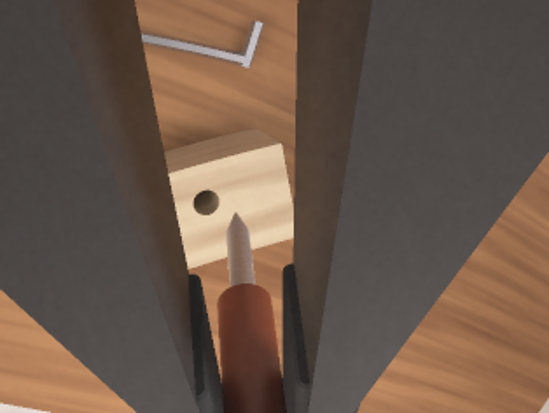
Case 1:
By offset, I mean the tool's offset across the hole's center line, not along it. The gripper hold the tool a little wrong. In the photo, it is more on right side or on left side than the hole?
Right side

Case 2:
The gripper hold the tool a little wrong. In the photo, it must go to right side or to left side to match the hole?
Left side

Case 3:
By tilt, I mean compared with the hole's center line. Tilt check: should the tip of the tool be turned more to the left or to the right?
left

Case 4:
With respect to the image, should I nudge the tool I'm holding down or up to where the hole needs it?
down

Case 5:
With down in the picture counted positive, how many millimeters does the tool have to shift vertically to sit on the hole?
4.4 mm

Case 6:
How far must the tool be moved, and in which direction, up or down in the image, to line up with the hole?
4.4 mm down

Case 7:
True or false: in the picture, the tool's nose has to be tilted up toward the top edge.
False

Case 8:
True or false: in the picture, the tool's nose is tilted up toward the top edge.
True
